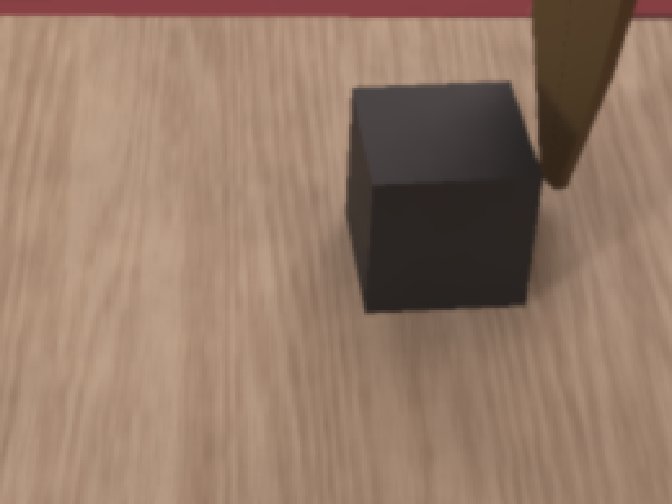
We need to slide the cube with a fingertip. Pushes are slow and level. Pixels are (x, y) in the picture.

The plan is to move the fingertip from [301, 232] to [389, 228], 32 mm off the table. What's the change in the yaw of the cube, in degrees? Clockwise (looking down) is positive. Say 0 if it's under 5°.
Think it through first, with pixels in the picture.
In the picture, it goes mostly right.
The center of mass is at [438, 196]. Projected to the push's height, it's at [439, 182].
The push's line passes below the center of mass.
Pushing right, below the center of mass, turns it counterclockwise.
Answer: -11
